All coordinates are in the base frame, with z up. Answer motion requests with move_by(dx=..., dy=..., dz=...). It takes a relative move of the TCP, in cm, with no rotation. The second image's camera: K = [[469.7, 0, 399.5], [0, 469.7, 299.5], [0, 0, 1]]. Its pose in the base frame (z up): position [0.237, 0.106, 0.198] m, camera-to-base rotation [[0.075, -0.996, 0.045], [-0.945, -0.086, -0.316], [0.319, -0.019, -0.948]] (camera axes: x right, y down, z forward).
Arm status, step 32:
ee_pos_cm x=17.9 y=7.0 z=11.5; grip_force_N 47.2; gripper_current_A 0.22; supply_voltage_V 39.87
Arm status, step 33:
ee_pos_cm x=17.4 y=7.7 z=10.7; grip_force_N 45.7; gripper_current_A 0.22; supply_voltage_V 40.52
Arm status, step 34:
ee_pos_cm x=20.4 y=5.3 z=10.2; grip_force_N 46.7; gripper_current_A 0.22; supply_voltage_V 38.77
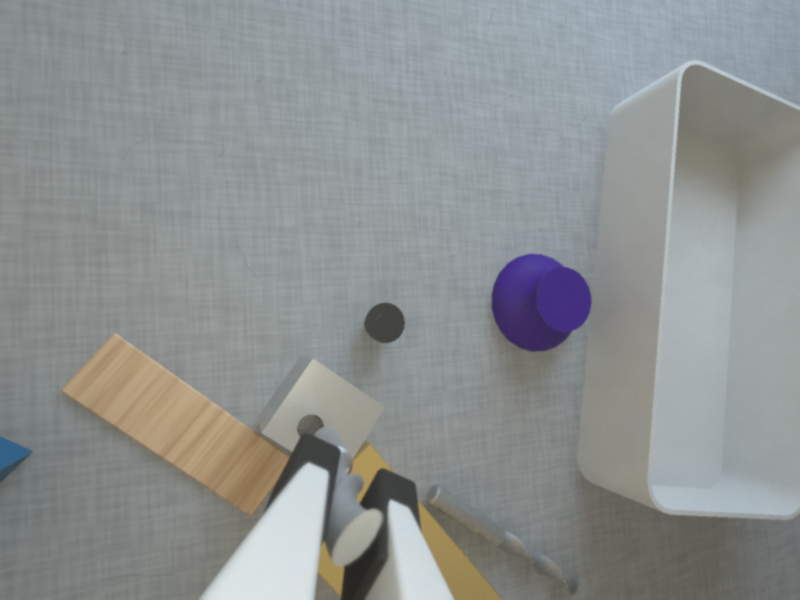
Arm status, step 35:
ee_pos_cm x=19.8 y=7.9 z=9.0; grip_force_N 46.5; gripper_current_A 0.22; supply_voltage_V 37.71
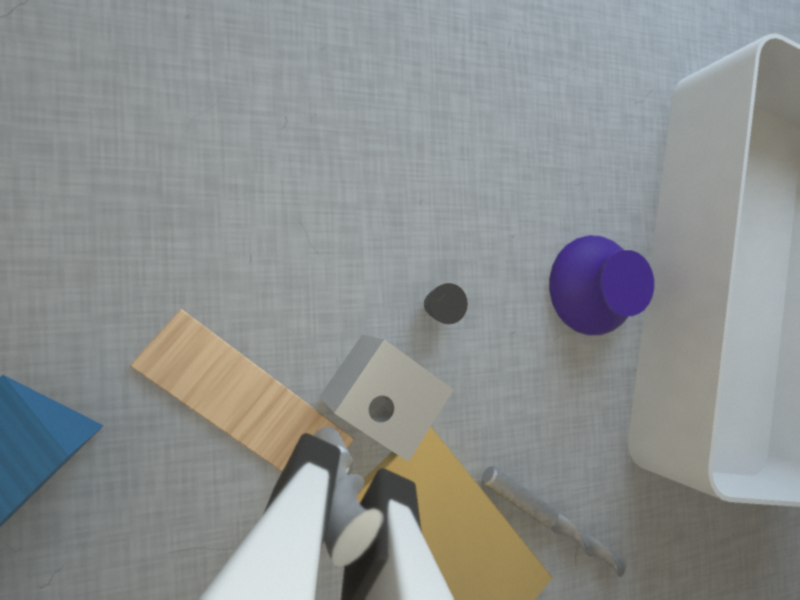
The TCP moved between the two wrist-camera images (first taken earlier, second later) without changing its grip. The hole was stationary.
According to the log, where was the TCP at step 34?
x=20.4 y=5.3 z=10.2
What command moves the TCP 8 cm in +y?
move_by(dx=0.0, dy=8.0, dz=0.0)
